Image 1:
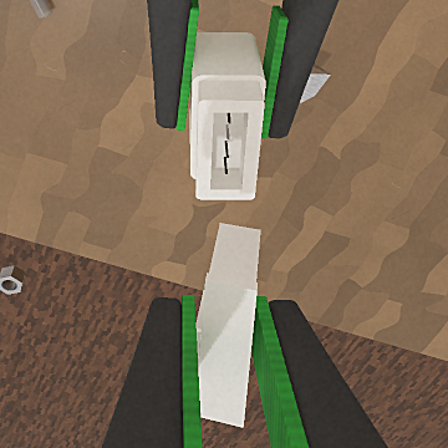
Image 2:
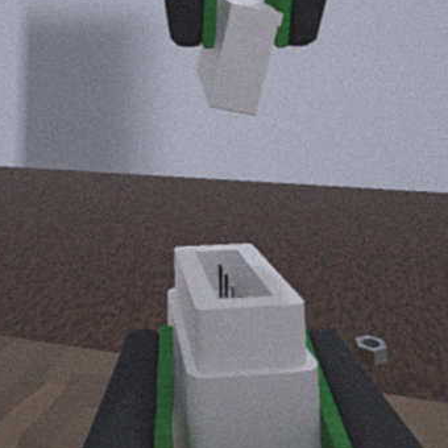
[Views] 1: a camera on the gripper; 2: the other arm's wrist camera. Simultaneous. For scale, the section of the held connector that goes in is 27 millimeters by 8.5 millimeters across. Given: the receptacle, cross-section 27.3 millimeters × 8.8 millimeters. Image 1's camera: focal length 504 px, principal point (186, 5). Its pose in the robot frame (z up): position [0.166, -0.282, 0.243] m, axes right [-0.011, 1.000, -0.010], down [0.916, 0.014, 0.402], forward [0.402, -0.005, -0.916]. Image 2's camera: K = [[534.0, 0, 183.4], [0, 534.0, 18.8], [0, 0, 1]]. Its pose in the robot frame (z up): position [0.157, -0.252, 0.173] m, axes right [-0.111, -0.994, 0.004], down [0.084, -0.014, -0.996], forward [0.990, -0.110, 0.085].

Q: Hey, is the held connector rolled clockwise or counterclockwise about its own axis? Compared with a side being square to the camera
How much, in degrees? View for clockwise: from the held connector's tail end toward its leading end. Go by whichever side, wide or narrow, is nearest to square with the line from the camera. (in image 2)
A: Counterclockwise, 11°
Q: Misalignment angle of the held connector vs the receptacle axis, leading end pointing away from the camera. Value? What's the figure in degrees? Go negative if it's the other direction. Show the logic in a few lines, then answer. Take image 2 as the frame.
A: If it were straight, the held connector would be seen about 91° from end-on
It's seen about 76° from end-on
Its tail end leans 91 - 76 = 15° closer to the camera, so its leading end points farther from the camera
Answer: 15
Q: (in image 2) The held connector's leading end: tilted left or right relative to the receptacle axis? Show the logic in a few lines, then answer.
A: Leading end at (221, 91)
10 mm back along its center line: (233, 42)
If it were straight, that would be at (220, 41)
The difference has a component of 12.6 px right
At about 5.03 px/mm, that's 12.6 / 5.03 = 2.5 mm
Its tail end leans asin(2.5 / 10) = 14° that way, so its leading end points left
Answer: Left
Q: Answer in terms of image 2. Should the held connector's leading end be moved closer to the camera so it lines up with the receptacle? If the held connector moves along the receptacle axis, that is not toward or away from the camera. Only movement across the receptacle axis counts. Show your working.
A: Image 2: leading end at (221, 91), receptacle at (228, 270)
Image 1: leading end at (235, 282), receptacle at (228, 153)
Let g be the gap along the axis, d the offset away from image 2's camera, and s the offset to the right in image 2
s ≈ -0.4 mm
In image 2 it looks 32.4 mm out along the axis: 0.96 g + 0.28 d = 32.4
In image 1 it looks 26.5 mm out along the axis: 0.7 g + 0.68 d - 0.22 s = 26.5
Solving: g = 32.0 mm, d = 5.9 mm
Answer: Yes
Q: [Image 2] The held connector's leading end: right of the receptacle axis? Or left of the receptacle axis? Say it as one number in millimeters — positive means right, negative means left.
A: -0.4
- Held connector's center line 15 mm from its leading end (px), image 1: (227, 339)
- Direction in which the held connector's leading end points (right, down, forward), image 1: [0.19, -0.17, 0.97]
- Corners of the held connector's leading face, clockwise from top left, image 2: (195, 70), (232, 78), (255, 116), (208, 107)
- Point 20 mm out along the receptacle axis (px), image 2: (225, 155)
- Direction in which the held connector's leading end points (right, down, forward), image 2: [-0.22, 0.97, 0.12]
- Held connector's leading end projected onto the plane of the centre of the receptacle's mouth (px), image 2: (226, 261)
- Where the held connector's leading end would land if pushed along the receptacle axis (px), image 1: (224, 169)
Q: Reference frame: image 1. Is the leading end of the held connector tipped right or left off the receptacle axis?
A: Right
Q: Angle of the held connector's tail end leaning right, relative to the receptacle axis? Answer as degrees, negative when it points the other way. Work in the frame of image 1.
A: -9
